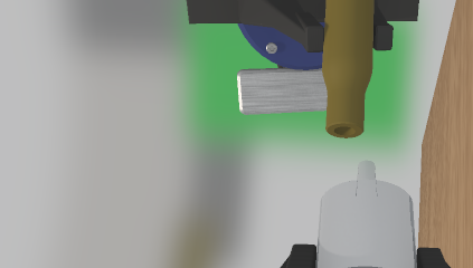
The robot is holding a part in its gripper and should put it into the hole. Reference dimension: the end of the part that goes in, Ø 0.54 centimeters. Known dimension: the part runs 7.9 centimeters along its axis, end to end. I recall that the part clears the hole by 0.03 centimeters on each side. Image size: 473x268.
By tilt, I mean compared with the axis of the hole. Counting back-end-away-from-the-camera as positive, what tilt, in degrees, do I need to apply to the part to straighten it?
17 degrees

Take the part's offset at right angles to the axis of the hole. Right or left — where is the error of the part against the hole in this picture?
Right

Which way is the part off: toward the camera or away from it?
Toward the camera, 3.0 mm.

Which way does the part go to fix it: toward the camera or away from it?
Away from the camera, 3.0 mm.
